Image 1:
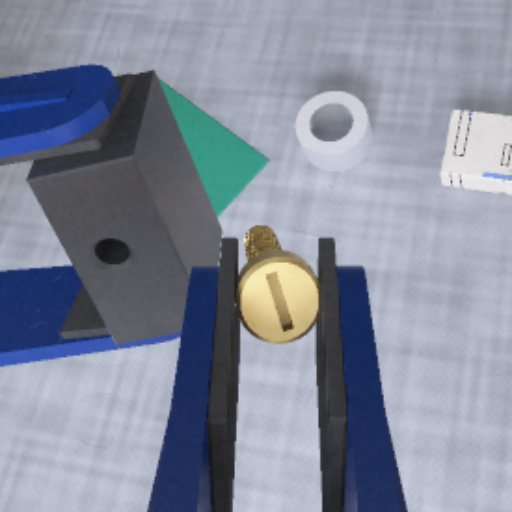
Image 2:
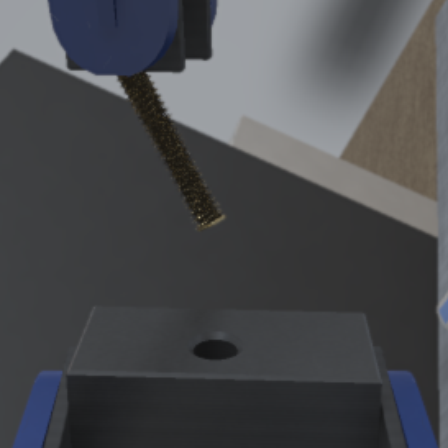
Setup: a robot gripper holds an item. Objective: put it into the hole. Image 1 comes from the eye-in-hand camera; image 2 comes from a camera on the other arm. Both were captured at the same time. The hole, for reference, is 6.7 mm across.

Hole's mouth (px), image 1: [111, 255]
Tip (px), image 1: [260, 241]
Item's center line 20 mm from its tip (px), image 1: [267, 263]
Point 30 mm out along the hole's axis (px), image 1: [80, 384]
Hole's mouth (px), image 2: [215, 345]
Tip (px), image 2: [212, 224]
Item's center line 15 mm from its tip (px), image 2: [172, 151]
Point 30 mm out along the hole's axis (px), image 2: [216, 152]
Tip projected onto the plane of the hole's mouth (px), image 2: [212, 261]
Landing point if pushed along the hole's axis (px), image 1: [261, 213]
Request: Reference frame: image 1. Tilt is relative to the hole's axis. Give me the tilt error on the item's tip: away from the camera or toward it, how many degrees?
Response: Away from the camera, 33°
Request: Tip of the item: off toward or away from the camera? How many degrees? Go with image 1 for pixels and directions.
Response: Away, 33°
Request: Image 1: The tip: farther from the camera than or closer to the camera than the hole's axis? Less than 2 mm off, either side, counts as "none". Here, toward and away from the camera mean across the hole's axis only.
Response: Closer
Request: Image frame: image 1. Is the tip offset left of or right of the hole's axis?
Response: Right
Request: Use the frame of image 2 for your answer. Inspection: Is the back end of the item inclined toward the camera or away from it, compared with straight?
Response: The back end is inclined 17° away from the camera.
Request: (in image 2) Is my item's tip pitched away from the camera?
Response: No.
